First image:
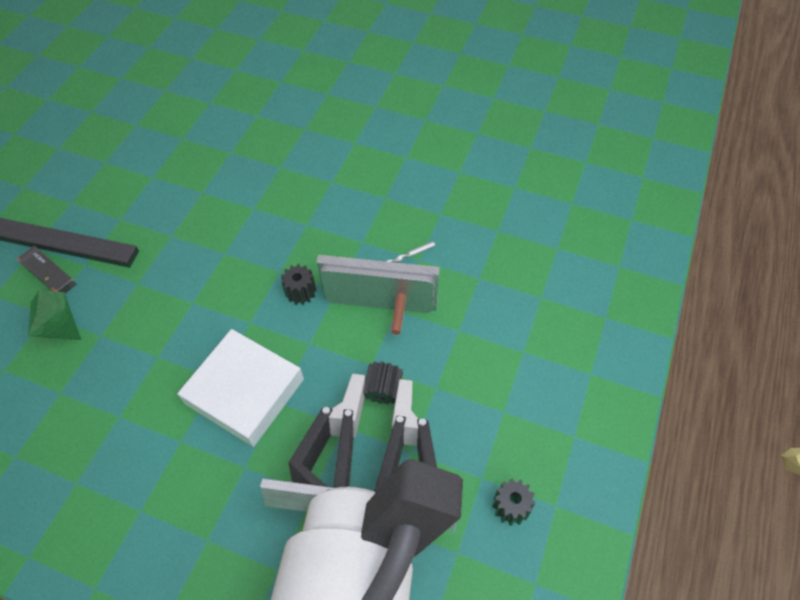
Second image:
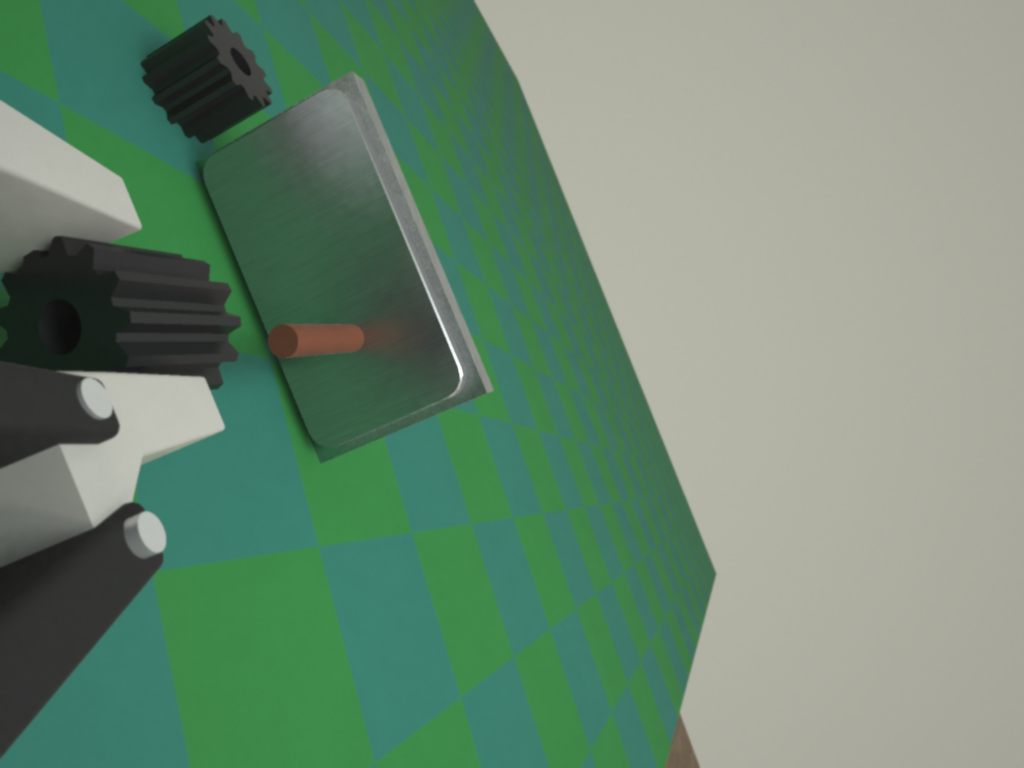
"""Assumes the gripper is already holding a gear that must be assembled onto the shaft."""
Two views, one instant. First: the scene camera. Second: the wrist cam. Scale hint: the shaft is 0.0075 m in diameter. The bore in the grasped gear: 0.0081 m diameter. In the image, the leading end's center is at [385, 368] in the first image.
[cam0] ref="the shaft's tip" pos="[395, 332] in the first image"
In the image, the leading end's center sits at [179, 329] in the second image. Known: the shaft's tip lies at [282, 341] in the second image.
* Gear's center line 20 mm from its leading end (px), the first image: [380, 394]
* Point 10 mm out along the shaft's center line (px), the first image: [393, 344]
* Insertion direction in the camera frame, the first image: [0.13, -0.85, 0.52]
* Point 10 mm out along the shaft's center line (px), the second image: [255, 342]
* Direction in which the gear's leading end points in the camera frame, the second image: [0.29, -0.06, 0.95]
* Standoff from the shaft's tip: 30.7 mm
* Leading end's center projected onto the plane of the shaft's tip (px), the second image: [277, 328]
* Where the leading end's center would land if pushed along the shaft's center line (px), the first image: [391, 332]
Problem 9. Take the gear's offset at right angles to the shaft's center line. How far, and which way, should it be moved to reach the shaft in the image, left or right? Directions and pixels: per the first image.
3.0 mm right
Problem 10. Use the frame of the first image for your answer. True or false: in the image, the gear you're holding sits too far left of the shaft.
True
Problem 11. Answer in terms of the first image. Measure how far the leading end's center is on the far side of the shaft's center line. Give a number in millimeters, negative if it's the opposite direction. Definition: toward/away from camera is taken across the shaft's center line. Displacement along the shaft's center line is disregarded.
0.3
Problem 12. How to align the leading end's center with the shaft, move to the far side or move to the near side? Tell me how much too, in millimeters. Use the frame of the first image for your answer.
Near side, 0.3 mm
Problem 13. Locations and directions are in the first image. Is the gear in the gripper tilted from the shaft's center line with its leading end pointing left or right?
Right
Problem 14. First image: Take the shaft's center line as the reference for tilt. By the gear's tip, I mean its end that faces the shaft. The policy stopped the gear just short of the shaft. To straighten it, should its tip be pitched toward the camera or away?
Its tip should be pitched away from the camera.
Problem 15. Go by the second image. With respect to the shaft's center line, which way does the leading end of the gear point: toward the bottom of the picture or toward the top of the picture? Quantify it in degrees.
Down, 1 degree
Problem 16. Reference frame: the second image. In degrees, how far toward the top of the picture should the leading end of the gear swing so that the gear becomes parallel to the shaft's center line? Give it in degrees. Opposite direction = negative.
1
